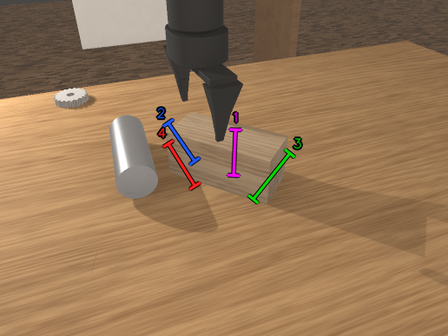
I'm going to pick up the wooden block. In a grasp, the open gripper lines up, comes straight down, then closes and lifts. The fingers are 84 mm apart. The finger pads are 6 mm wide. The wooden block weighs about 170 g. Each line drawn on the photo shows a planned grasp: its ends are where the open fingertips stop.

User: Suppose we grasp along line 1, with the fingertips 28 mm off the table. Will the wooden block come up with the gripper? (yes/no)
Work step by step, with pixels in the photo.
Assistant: Open fingertips: [233, 175] and [235, 129]
Way in: clear.
The fingers overlap it by 24 mm from their tips.
Width at the pads: 53 mm
Once gripped, the pads press on it about 20° from head-on.
Weight: about 170 g
Center of mass: [226, 154], 9 mm horizontally from the middle of where it's gripped
The pads can hold that.
Answer: yes
